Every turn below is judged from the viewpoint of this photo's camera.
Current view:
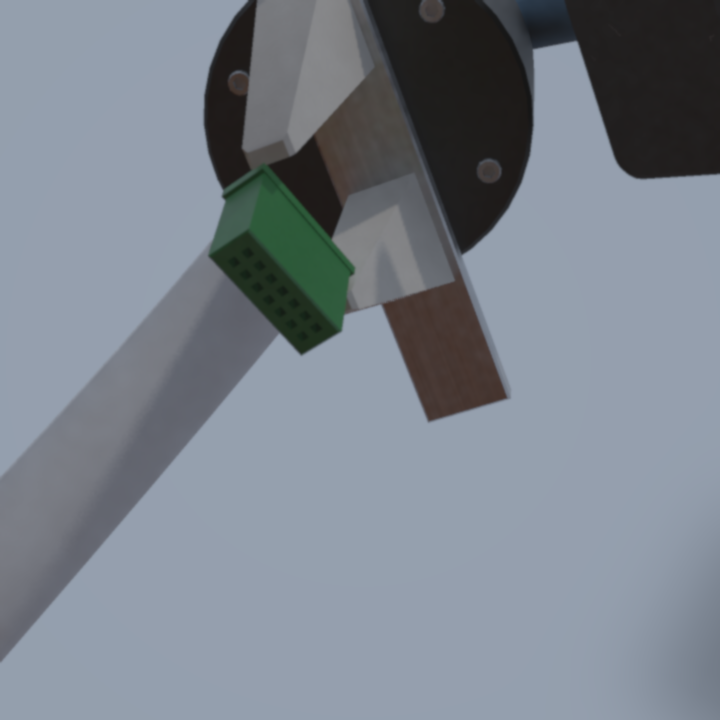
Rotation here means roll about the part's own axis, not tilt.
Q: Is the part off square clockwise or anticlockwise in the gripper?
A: anticlockwise
